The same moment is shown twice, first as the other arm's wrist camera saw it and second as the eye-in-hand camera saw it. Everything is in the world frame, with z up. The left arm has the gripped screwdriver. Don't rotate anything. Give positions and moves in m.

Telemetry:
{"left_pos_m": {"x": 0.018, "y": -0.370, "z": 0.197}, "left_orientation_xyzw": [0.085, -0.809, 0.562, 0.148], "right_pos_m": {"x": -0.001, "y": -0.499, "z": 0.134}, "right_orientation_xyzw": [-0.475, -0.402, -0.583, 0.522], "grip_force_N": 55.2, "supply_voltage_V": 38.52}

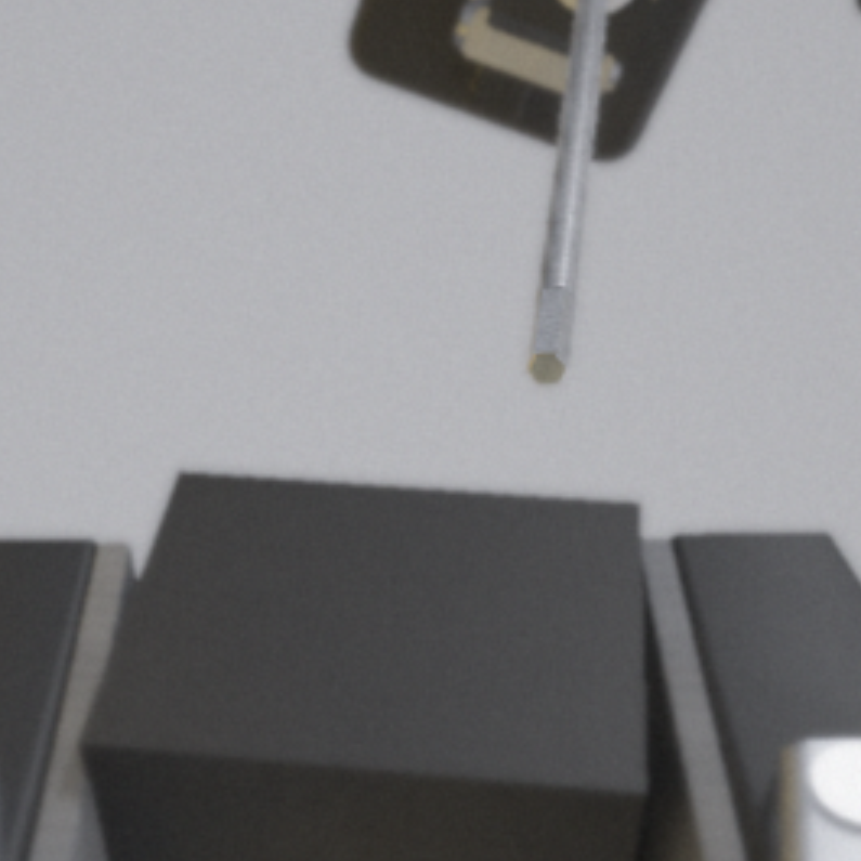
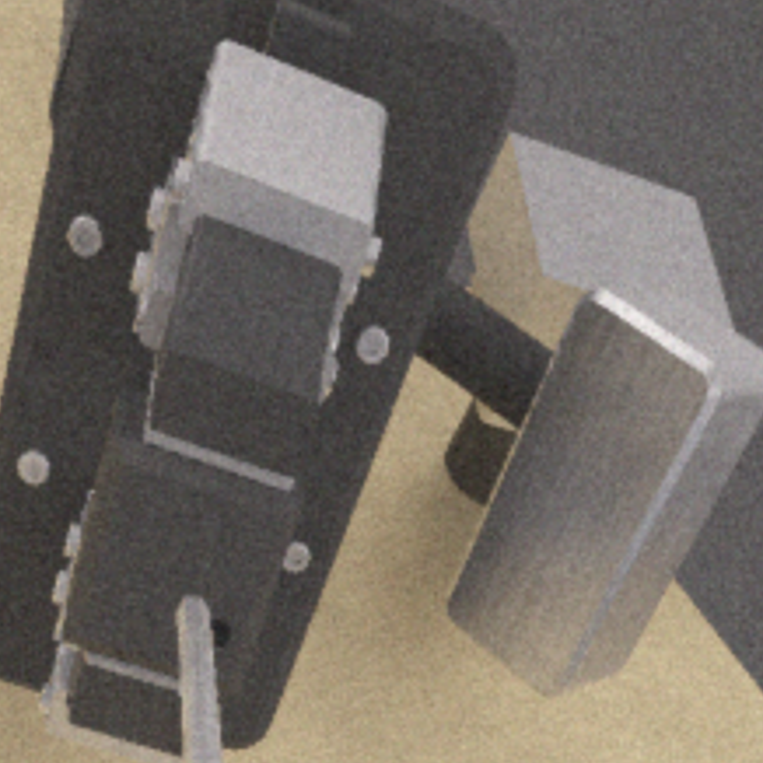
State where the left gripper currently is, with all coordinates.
{"x": 0.018, "y": -0.370, "z": 0.197}

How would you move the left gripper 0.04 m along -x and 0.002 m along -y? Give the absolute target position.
{"x": -0.022, "y": -0.372, "z": 0.197}
